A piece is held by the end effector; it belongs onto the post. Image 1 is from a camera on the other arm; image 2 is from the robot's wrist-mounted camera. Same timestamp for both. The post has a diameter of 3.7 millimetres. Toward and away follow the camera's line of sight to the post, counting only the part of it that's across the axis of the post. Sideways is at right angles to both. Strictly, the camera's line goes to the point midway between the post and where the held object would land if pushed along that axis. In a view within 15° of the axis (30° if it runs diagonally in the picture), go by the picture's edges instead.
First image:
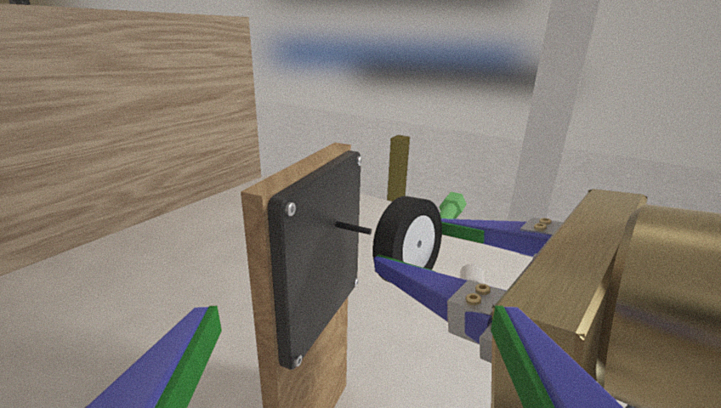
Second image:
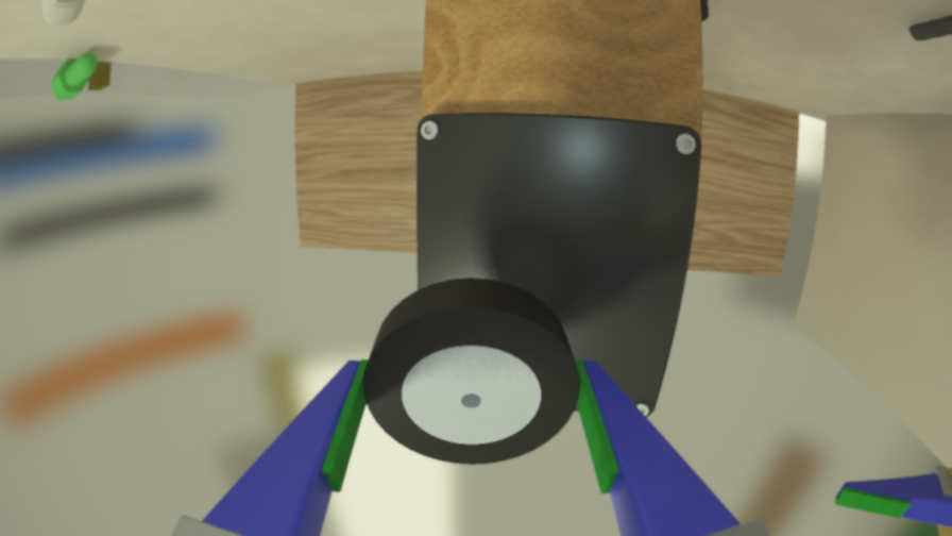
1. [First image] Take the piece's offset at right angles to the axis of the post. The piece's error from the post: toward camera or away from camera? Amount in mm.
Away from camera, 3.6 mm.

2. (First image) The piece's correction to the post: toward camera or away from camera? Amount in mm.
Toward camera, 3.6 mm.

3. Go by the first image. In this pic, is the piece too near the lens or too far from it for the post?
Too far

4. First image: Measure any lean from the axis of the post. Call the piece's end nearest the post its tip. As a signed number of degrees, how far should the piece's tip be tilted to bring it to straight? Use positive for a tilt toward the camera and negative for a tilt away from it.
+19°
